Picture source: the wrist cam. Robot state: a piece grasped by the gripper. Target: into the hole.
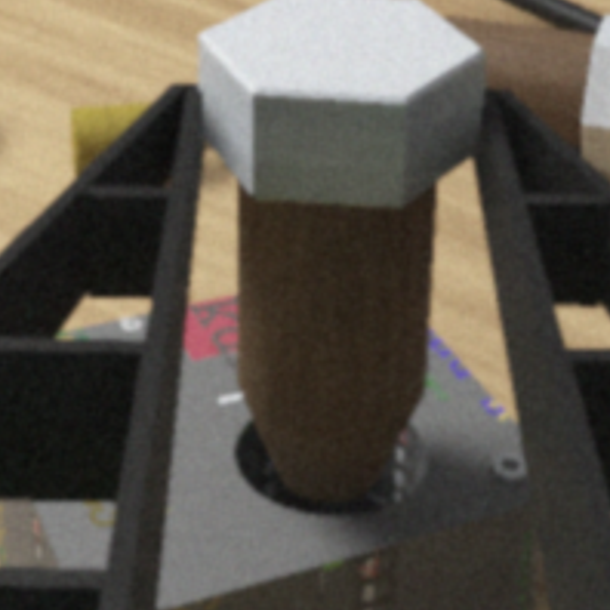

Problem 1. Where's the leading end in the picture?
(328, 469)
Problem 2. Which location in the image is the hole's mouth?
(330, 452)
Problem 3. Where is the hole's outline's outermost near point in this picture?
(329, 516)
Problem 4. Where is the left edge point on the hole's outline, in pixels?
(234, 448)
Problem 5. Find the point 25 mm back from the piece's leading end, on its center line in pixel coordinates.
(334, 280)
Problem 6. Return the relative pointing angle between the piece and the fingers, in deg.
90
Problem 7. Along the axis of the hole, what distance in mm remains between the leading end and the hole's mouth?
0 mm
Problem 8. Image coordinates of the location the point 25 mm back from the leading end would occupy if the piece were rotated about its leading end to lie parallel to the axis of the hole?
(334, 280)
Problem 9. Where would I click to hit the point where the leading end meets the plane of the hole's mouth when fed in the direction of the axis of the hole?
(328, 470)
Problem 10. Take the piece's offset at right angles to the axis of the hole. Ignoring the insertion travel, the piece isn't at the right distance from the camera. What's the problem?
It's too close to the camera.
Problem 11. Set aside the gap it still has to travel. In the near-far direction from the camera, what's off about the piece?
It's too near the camera.
